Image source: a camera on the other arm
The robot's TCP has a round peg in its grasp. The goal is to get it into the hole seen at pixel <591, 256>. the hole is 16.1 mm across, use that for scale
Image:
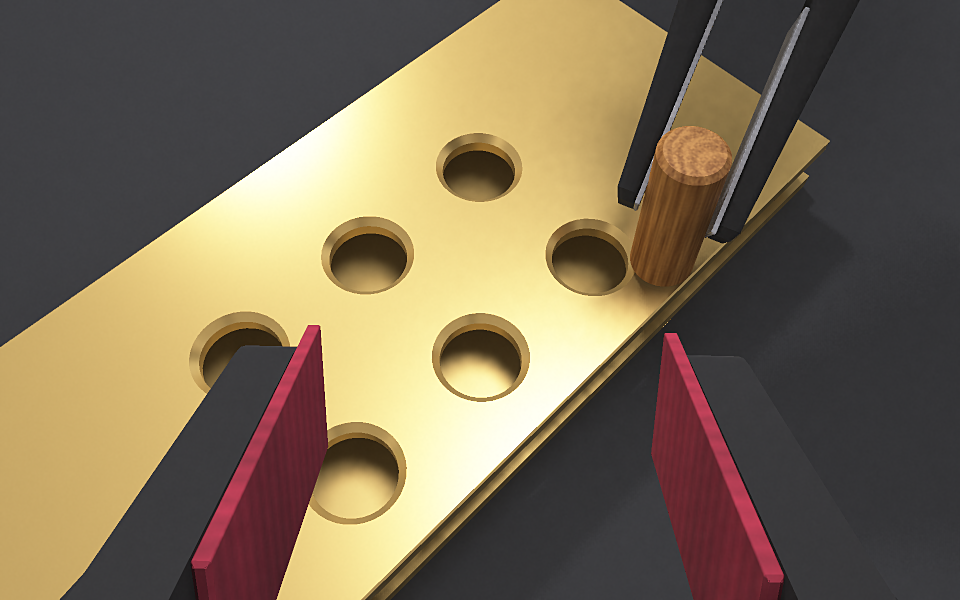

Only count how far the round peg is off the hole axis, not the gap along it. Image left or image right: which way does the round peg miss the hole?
Image right
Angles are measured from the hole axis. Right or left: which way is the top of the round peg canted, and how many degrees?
Left, 3 degrees
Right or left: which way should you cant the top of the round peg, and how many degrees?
Right, 3 degrees
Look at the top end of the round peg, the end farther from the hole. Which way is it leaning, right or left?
Left
